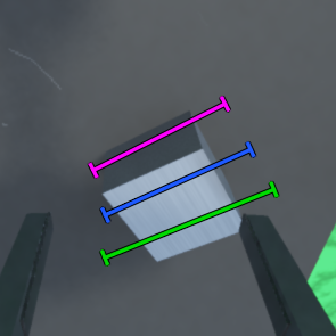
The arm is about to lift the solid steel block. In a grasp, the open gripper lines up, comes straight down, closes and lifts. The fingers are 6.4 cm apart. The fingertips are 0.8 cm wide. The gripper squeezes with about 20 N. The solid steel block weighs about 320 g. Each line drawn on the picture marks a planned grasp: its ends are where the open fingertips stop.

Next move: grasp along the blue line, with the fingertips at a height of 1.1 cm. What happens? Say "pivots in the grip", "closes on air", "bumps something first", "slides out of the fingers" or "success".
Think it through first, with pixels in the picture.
Open fingertips: (105, 215) and (250, 149)
Way in: clear.
The fingers overlap it by 1.5 cm from their tips.
Width at the pads: 3.6 cm
Once gripped, the pads press on it head-on.
Weight: about 320 g
Center of mass: (172, 188), 0.0 cm horizontally from the middle of where it's gripped
The pads can hold that.
Answer: success
